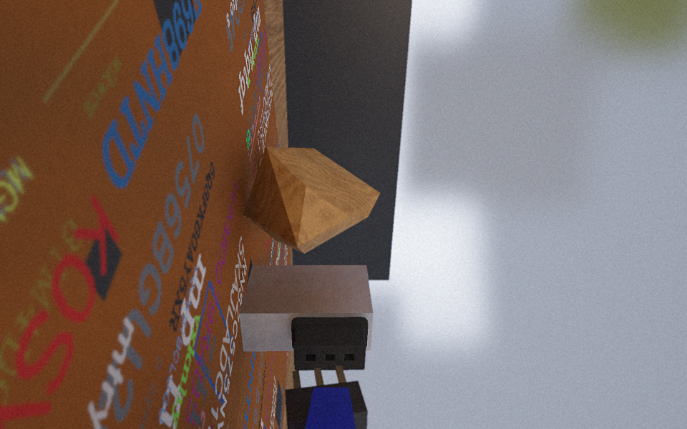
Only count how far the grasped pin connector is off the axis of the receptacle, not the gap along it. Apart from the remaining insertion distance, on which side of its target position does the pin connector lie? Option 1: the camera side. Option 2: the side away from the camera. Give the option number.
1
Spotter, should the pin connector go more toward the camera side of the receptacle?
No
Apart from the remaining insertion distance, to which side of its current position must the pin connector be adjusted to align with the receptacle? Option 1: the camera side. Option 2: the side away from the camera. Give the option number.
2
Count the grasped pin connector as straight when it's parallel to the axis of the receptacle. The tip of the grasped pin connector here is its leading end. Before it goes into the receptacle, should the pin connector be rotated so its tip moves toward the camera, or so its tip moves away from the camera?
It should be rotated so its tip moves toward the camera.
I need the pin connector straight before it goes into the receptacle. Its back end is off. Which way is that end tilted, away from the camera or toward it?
Toward the camera.
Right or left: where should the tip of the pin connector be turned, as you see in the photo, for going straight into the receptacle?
right
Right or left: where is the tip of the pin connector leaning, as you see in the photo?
left
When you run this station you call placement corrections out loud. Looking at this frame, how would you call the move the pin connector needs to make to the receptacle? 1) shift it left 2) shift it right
2
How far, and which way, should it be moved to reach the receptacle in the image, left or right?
4.8 mm right
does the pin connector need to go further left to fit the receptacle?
no
